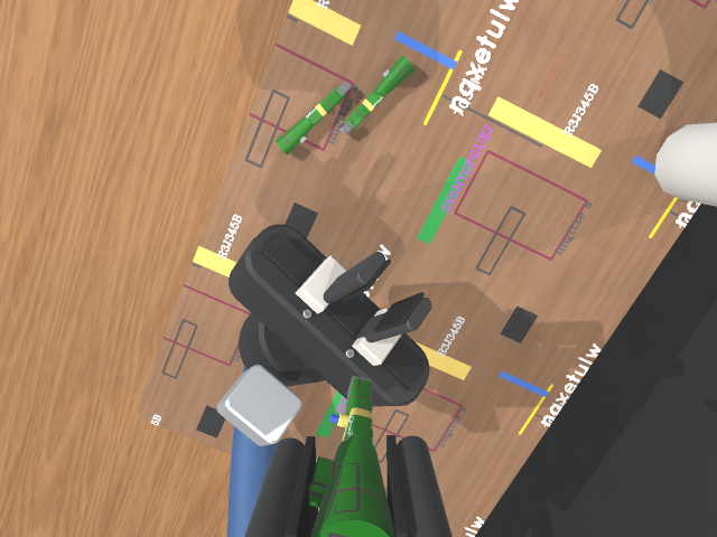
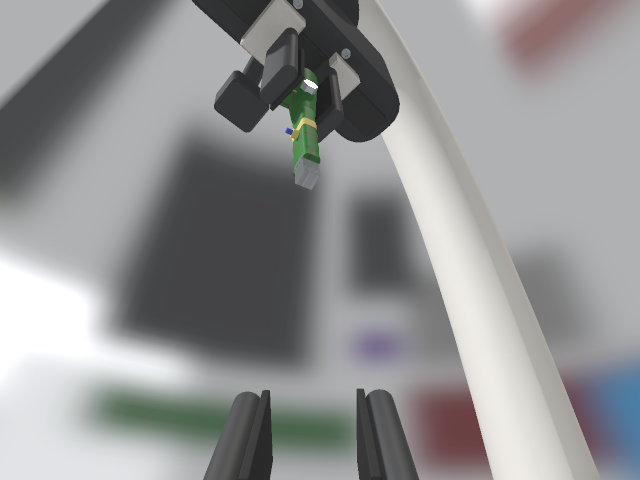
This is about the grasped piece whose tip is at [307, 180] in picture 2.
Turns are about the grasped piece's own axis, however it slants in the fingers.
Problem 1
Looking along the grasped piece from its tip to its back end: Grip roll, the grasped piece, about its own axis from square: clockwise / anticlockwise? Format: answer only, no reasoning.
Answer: anticlockwise

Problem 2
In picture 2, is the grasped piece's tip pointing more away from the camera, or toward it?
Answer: toward
